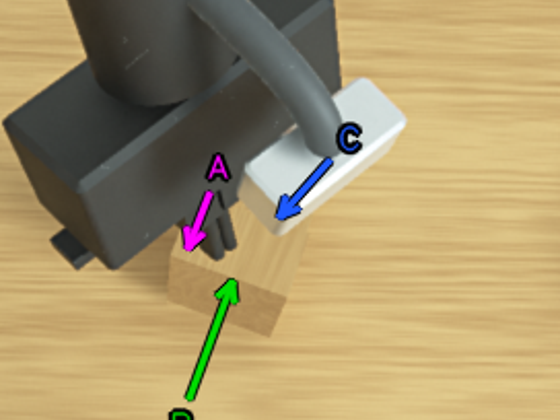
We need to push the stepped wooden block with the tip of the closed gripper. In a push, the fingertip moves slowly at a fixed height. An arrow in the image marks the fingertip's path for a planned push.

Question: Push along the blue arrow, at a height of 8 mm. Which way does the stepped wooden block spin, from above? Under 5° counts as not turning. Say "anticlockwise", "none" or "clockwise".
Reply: none
